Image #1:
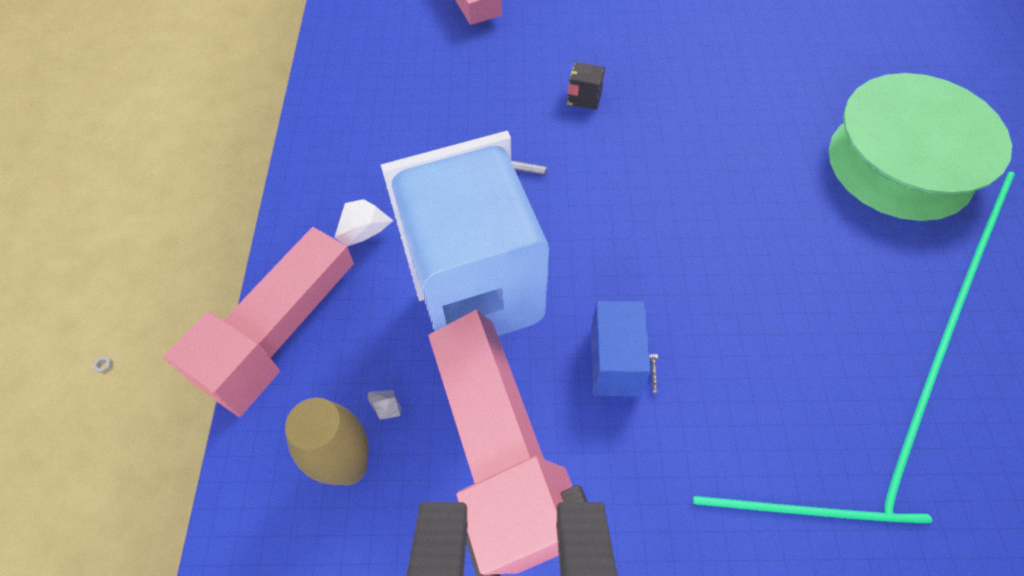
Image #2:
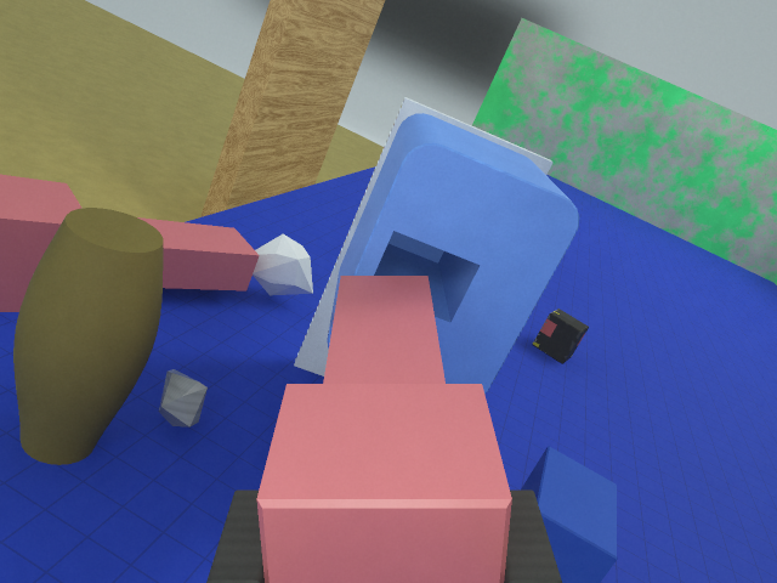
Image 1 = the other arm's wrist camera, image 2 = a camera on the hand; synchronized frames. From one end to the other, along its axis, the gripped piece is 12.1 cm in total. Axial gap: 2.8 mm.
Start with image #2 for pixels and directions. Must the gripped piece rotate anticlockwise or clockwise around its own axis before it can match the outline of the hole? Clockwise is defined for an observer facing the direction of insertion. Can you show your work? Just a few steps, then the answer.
Across its tip, its midline runs from x=341, y=303 to x=427, y=303
Matched to the hole, that would run from x=344, y=288 to x=423, y=318
So it's rolled about 23° anticlockwise
Answer: clockwise
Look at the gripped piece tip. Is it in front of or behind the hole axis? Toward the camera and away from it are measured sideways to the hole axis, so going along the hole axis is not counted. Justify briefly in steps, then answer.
Image #2: tip at x=384, y=303, hole at x=423, y=278
Image #1: tip at x=461, y=328, hole at x=474, y=307
Let g be the gap along the axis, d the offset away from image #2's camera, and s the offset to the right in image #2
s ≈ -13.8 mm
In image #2 it looks 6.9 mm out along the axis: 0.39 g + 0.92 d + 0.07 s = 6.9
In image #1 it looks 8.1 mm out along the axis: 0.88 g + 0.44 d - 0.17 s = 8.1
Solving: g = 2.9 mm, d = 7.3 mm
Answer: behind
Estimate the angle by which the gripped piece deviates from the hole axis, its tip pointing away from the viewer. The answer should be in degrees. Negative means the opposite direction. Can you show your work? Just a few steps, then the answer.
Tip at x=384, y=303
50 mm back along its center line: x=384, y=380
If it were straight, that would be at x=384, y=380
The difference has a component of 0.0 px away from the viewer
At about 3.18 px/mm, that's 0.0 / 3.18 = 0.0 mm
Its tail end leans asin(0.0 / 50) = 0° that way
Answer: 0
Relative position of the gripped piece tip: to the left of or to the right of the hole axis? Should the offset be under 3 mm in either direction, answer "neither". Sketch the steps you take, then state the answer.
Tip at x=384, y=303, hole at x=423, y=278
Gap along the axis ≈ 2.8 mm
Pushed straight in, it lands at x=384, y=300
Its miss has a component of 40.2 px to the left
Scale that way ≈ 2.91 px/mm
Offset = 40.2 / 2.91 = 13.8 mm
Answer: left
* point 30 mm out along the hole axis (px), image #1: x=492, y=357
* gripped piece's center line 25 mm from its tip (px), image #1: x=475, y=369
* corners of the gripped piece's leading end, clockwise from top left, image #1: x=428, y=335, x=476, y=309, x=492, y=322, x=446, y=346
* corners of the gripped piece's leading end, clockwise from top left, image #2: x=340, y=275, x=427, y=275, x=426, y=331, x=342, y=331
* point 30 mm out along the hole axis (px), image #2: x=428, y=316
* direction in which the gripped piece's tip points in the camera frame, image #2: [0.00, -0.39, 0.92]
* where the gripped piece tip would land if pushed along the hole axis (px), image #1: x=459, y=324
